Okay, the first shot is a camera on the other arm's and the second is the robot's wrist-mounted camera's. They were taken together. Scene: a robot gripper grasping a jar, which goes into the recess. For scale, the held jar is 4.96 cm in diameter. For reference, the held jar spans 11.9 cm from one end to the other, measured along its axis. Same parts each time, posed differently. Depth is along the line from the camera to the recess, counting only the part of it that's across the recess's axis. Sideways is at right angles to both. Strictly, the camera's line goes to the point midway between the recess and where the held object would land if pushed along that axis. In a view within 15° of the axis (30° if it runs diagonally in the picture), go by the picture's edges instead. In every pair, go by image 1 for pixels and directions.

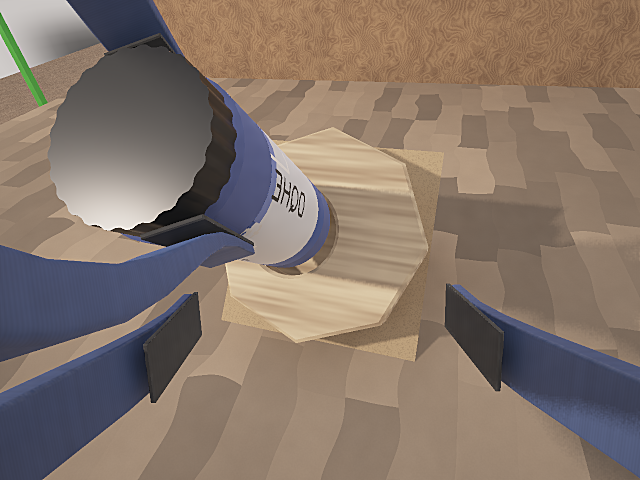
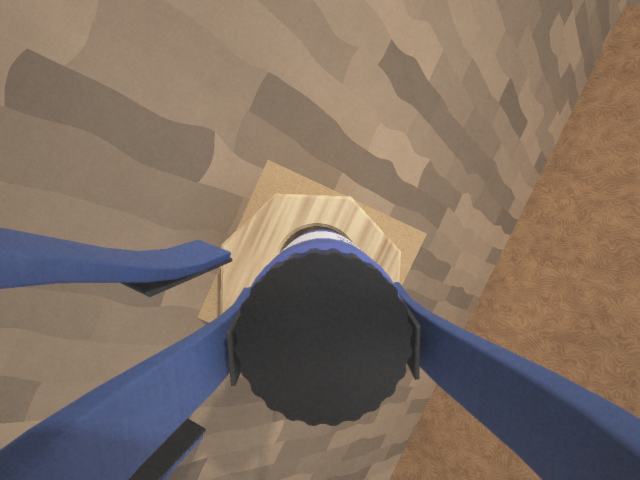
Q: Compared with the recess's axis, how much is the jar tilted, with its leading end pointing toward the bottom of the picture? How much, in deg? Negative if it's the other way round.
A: 0.0
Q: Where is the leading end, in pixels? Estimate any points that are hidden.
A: (286, 222)
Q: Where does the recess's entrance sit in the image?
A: (291, 230)
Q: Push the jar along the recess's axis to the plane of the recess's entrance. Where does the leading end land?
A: (292, 225)
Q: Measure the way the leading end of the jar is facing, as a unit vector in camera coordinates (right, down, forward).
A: [0.24, 0.13, 0.96]

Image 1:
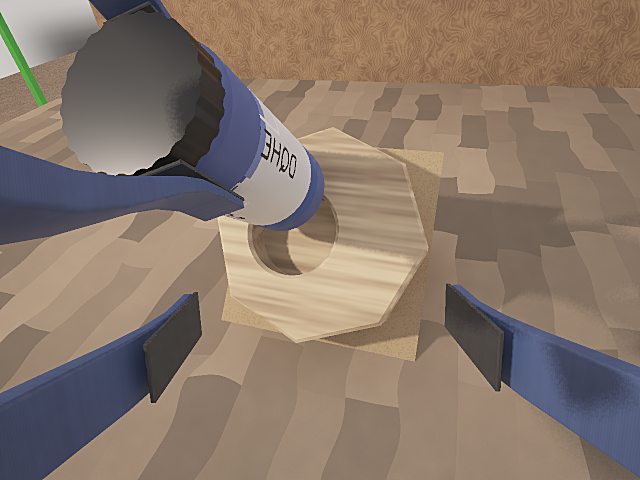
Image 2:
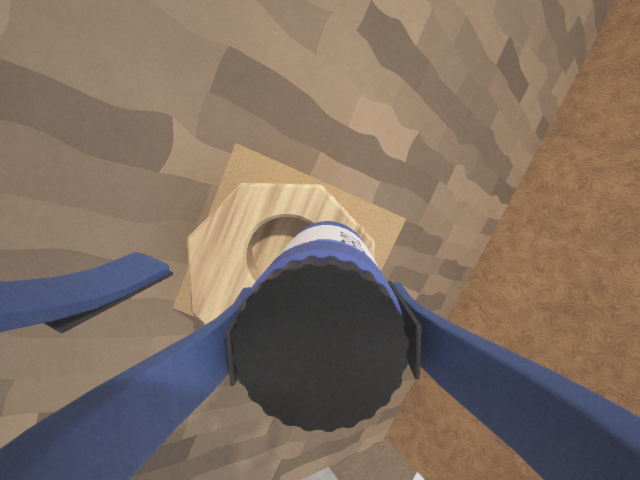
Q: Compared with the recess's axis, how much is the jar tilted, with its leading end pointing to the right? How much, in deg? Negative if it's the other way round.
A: +1.7
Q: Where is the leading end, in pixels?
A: (283, 188)
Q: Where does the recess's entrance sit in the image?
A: (291, 230)
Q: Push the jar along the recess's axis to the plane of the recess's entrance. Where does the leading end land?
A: (284, 189)
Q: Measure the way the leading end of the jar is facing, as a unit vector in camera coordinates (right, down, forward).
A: [0.27, 0.09, 0.96]

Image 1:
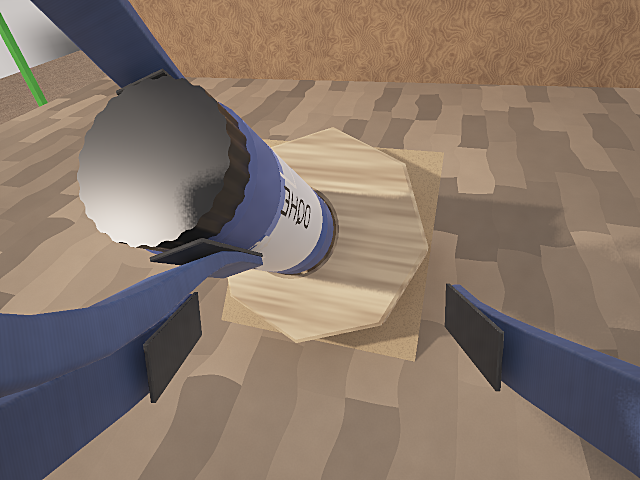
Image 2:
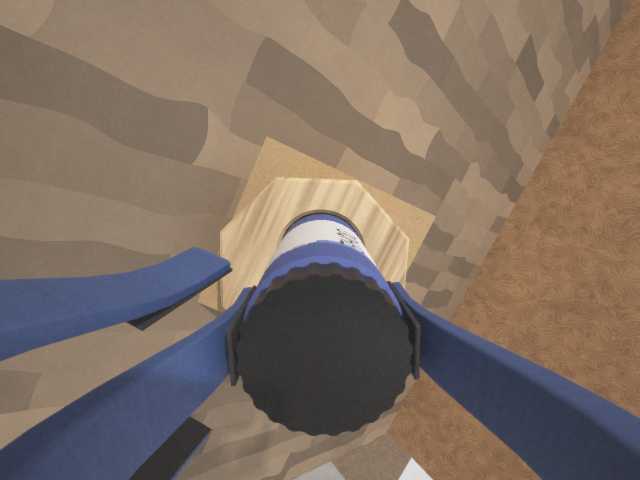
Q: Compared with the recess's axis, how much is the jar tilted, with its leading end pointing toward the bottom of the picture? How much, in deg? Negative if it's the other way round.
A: 0.0
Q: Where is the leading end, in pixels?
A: (291, 230)
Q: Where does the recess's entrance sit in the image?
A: (291, 230)
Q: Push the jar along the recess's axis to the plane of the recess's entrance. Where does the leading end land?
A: (291, 230)
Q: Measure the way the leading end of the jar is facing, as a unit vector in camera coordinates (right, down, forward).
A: [0.24, 0.13, 0.96]

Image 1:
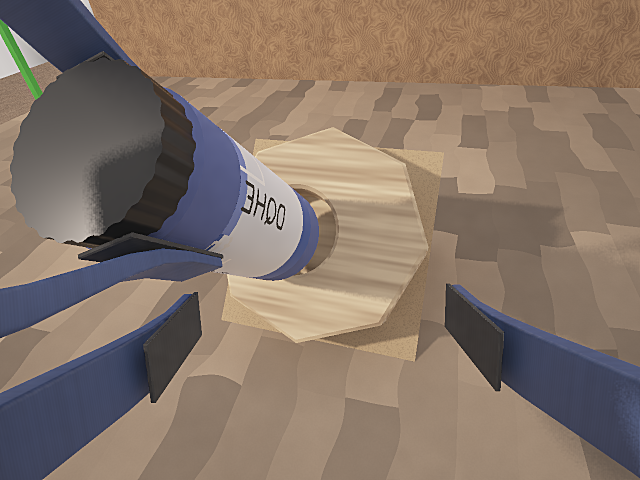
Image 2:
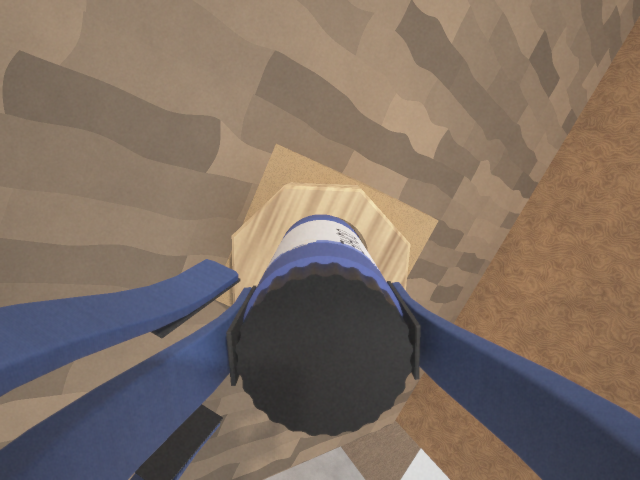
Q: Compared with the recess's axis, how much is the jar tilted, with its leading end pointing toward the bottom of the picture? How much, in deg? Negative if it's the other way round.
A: +0.7
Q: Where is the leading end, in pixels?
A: (276, 234)
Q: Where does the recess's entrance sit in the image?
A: (291, 230)
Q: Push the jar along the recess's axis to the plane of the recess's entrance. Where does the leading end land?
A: (284, 238)
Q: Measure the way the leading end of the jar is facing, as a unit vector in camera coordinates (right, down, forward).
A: [0.29, 0.17, 0.94]

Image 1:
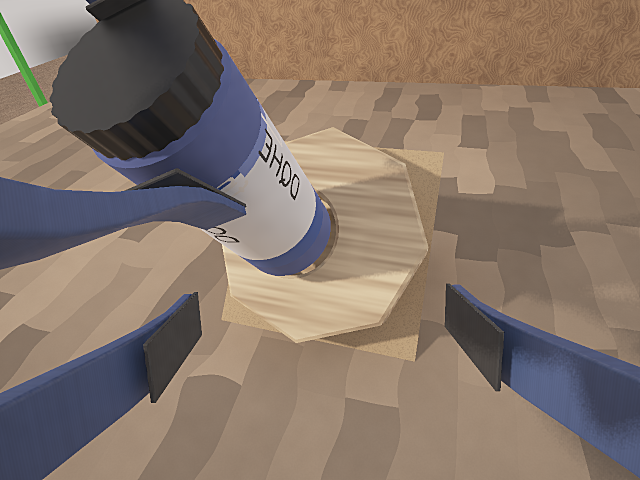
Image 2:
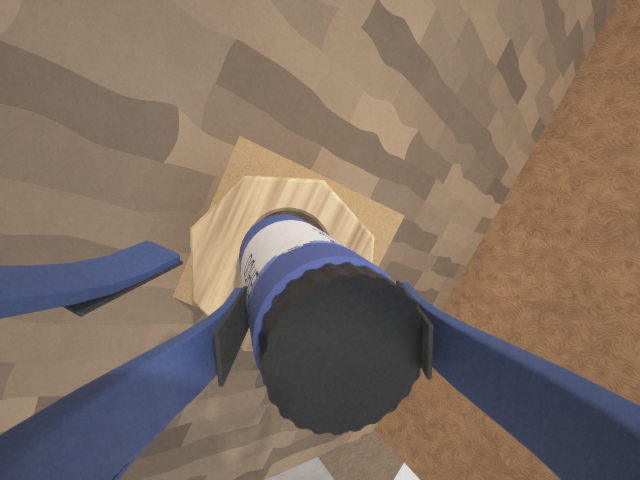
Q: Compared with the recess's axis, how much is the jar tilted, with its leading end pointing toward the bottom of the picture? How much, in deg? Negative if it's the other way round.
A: +11.1
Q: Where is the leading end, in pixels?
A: (287, 233)
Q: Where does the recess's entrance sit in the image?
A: (291, 230)
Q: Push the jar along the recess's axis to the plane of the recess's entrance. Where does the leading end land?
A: (293, 235)
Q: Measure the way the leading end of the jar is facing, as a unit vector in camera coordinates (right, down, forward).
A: [0.30, 0.37, 0.88]
